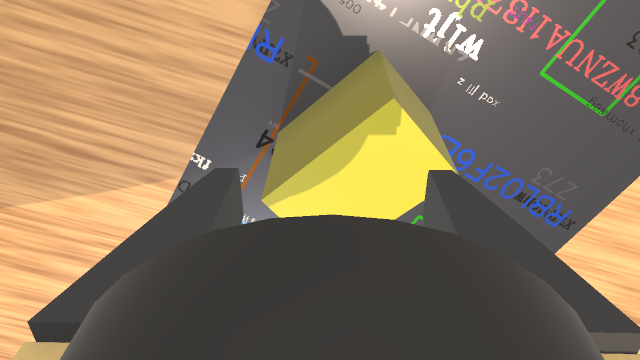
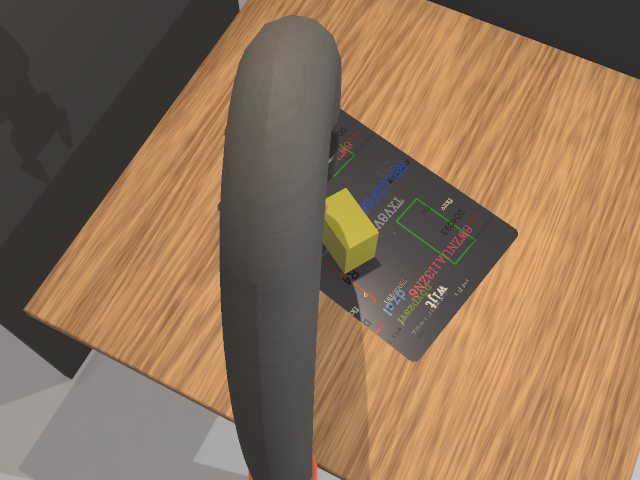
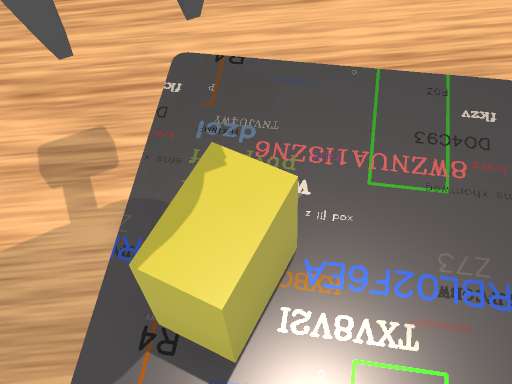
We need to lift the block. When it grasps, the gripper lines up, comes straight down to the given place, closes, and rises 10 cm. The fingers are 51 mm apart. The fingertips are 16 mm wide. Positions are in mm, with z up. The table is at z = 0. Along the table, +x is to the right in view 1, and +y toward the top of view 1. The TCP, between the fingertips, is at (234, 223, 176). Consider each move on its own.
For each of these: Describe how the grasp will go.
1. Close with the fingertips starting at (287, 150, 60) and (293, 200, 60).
It slips out as the fingers close.
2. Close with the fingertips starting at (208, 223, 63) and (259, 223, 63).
A finger hits the block on the way in.
